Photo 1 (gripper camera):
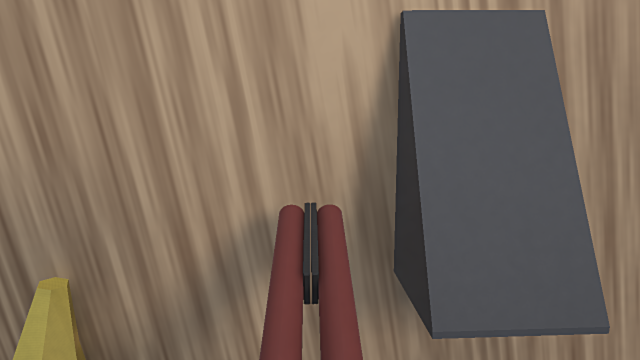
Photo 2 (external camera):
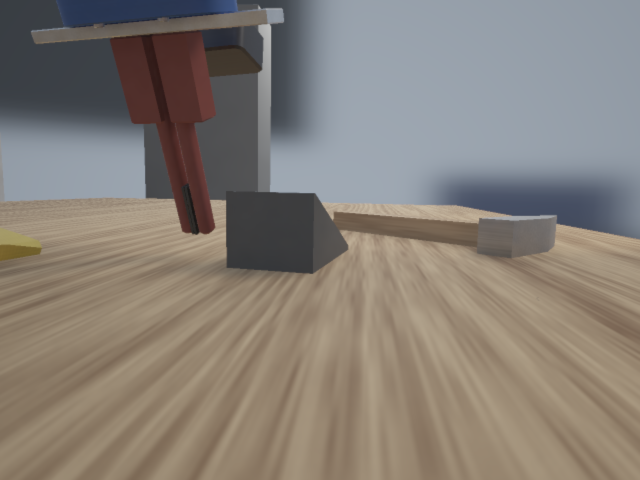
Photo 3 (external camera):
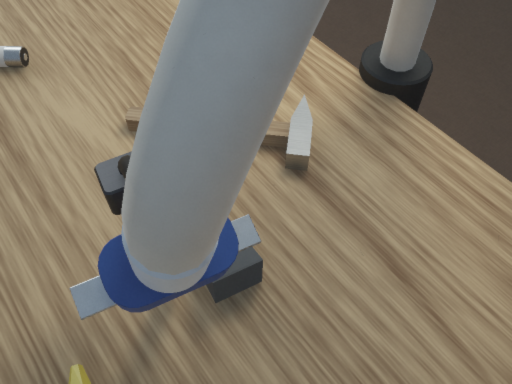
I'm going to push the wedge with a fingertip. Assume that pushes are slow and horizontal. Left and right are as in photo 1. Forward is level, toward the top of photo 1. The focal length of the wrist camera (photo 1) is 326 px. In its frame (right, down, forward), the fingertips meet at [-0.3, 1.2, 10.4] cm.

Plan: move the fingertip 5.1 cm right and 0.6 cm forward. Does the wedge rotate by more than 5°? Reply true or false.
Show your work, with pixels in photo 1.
The push goes from [310, 216] to [471, 195].
In photo 1, it goes mostly right.
The center of mass is at [478, 193].
The push's line passes through the center of mass.
Pushing right, through the center of mass, slides it with almost no turn.
Answer: false
